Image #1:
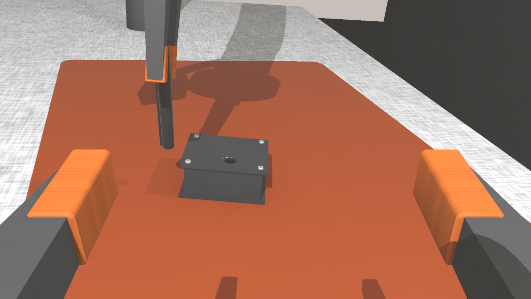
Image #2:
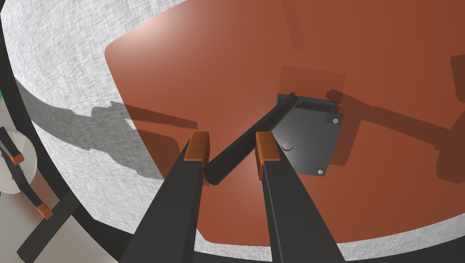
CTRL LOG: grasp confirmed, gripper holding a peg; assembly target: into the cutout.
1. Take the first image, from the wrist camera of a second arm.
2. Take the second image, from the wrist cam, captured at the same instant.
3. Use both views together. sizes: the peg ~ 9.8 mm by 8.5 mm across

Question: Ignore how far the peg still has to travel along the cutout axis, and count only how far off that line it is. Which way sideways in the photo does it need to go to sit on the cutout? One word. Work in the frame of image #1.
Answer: right
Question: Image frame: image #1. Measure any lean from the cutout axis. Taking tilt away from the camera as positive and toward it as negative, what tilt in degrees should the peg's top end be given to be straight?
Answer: +20°
